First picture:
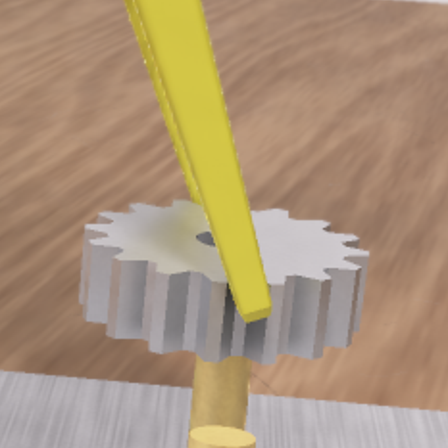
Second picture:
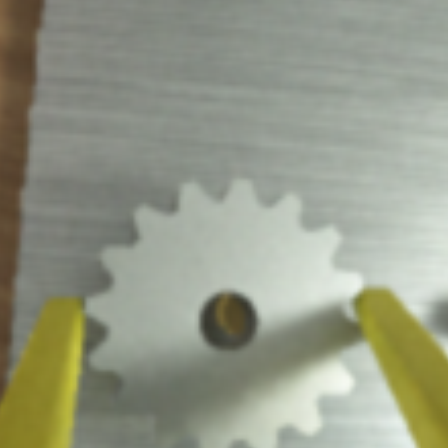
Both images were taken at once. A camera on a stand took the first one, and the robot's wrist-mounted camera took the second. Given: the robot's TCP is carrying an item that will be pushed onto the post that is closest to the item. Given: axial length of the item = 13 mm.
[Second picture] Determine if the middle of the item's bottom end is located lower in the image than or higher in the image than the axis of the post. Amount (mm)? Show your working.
Leading end at (217, 319), post at (249, 313)
Gap along the axis ≈ 2.0 mm
Pushed straight on, it lands at (216, 319)
Its miss has a component of 6.6 px down in the image
Scale that way ≈ 5.79 px/mm
Offset = 6.6 / 5.79 = 1.1 mm
So: lower, 1.1 mm

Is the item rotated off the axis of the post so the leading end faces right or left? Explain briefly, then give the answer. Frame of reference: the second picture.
Leading end at (217, 319)
10 mm back along its center line: (225, 320)
If it were straight, that would be at (220, 320)
The difference has a component of 4.9 px right
At about 6.17 px/mm, that's 4.9 / 6.17 = 0.8 mm
Its rear end leans asin(0.8 / 10) = 5° that way, so its leading end points left
So: left

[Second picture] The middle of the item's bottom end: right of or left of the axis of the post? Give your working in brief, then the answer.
Leading end at (217, 319), post at (249, 313)
Gap along the axis ≈ 2.0 mm
Pushed straight on, it lands at (216, 319)
Its miss has a component of 33.2 px left
Scale that way ≈ 5.77 px/mm
Offset = 33.2 / 5.77 = 5.8 mm
So: left
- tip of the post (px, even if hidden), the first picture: (226, 336)
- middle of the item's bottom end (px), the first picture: (217, 315)
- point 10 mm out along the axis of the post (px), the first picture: (232, 276)
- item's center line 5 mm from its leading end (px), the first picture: (220, 286)
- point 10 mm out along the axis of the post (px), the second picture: (255, 313)
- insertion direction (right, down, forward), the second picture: [-0.03, 0.06, 1.00]
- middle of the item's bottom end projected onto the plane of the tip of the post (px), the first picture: (216, 326)
